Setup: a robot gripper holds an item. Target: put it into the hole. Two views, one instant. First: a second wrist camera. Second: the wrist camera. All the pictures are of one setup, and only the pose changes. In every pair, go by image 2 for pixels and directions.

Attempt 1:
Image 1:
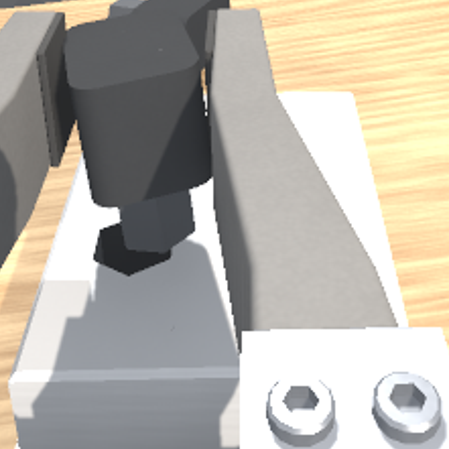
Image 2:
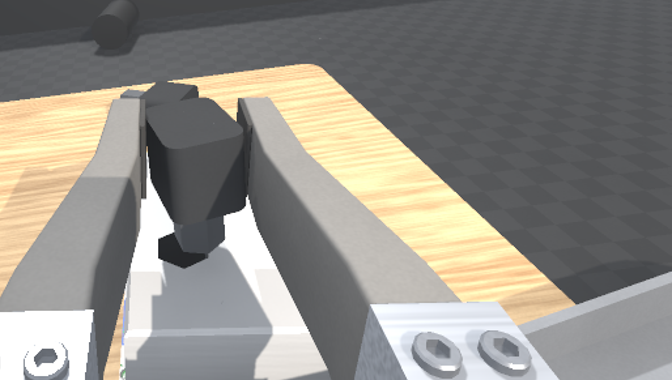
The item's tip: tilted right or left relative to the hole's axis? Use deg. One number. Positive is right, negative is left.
5

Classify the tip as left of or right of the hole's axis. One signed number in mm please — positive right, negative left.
4.8

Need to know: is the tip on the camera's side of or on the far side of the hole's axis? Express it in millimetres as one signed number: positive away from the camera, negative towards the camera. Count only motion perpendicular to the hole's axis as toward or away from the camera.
-0.6

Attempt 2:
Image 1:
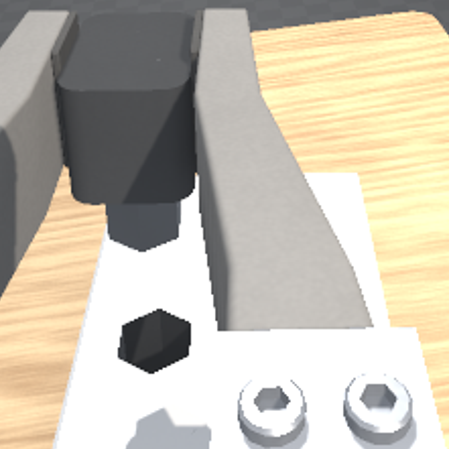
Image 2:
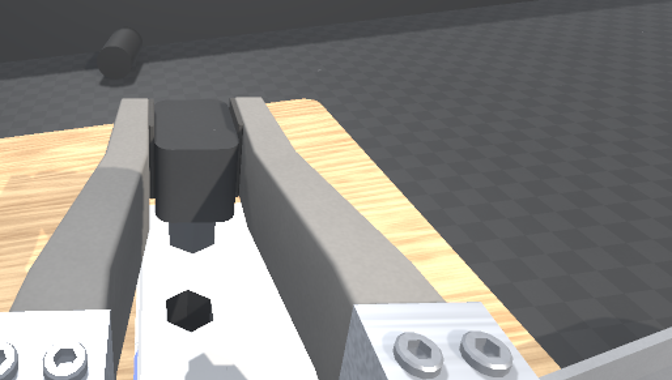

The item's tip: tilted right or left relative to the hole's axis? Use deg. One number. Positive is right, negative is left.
0

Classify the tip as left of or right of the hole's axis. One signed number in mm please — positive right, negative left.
0.0

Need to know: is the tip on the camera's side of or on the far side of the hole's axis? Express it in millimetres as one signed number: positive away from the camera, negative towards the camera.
0.0

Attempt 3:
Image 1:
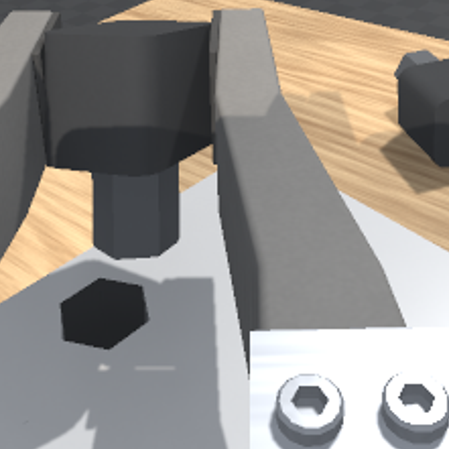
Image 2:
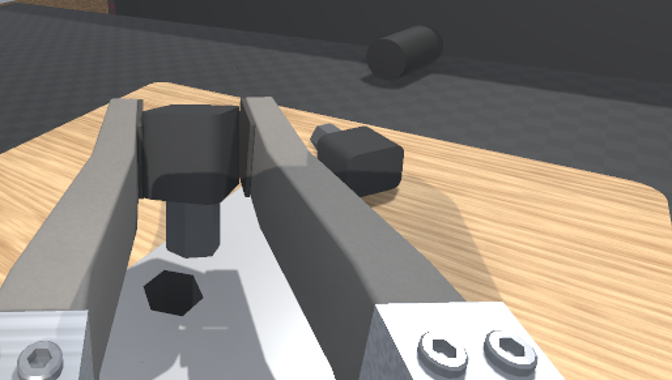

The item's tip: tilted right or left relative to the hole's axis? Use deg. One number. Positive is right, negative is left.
1

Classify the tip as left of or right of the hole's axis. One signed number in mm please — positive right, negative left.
5.2

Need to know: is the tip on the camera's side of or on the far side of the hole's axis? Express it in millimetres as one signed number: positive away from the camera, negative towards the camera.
5.0

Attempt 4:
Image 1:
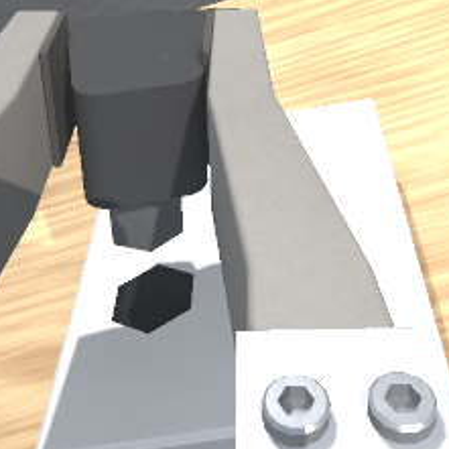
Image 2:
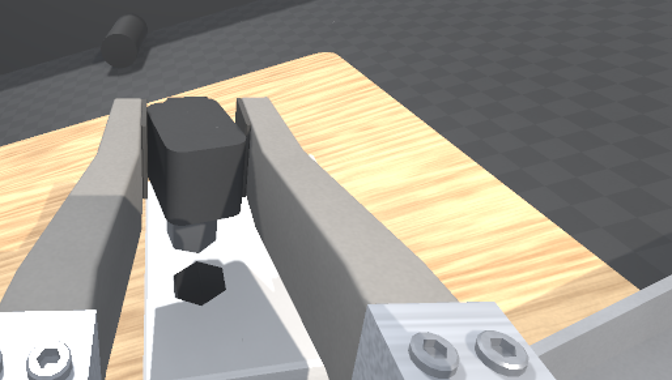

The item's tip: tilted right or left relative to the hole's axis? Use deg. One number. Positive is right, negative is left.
-10

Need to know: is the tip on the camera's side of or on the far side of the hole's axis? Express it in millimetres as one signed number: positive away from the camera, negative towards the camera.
8.4

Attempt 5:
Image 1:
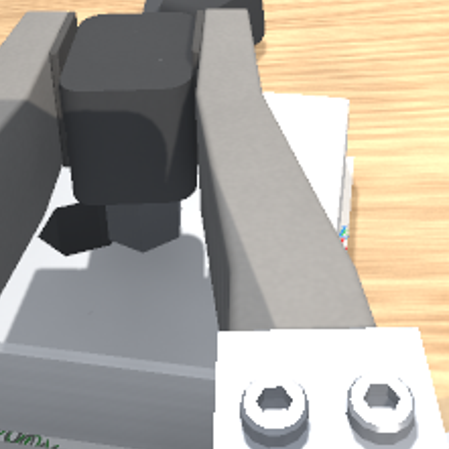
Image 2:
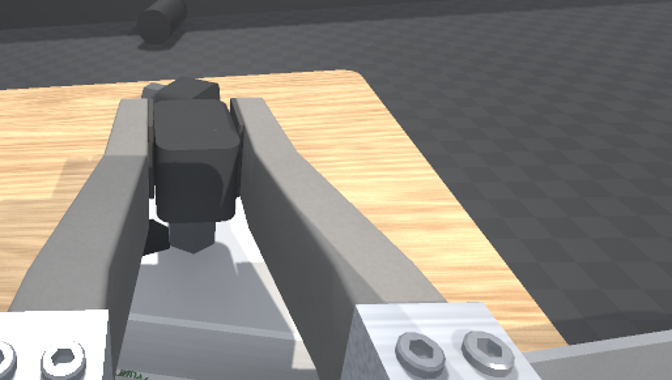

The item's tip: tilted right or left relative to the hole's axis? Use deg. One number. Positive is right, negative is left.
0

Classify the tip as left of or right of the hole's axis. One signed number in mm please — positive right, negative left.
12.4

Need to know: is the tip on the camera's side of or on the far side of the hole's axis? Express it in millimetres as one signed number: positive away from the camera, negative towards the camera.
-2.4

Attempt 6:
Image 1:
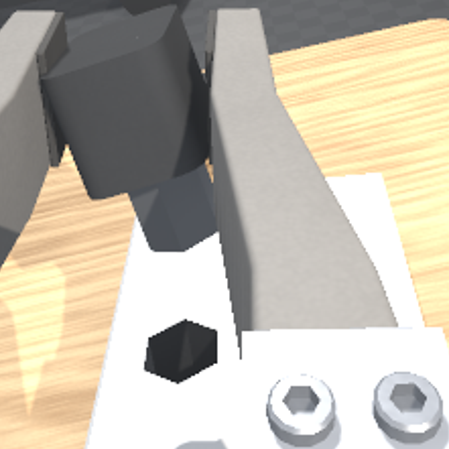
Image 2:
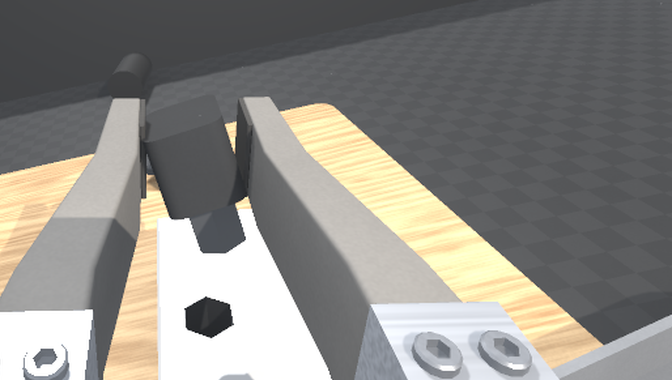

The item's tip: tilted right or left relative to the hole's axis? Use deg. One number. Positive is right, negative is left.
13

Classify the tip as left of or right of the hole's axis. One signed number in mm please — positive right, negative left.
5.8

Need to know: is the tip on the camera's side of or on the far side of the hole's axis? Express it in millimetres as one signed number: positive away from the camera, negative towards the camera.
-3.8
